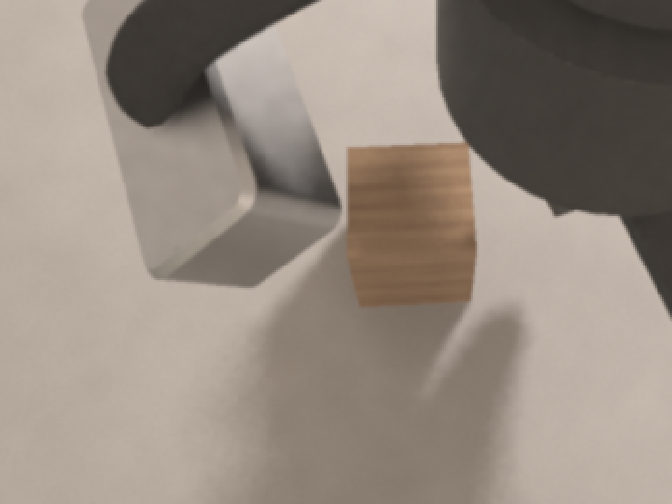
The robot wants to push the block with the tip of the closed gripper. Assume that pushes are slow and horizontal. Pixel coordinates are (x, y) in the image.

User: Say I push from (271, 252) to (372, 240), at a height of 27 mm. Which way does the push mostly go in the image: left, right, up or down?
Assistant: right

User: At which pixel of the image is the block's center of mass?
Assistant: (412, 228)

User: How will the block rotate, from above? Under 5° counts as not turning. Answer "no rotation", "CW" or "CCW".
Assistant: CCW
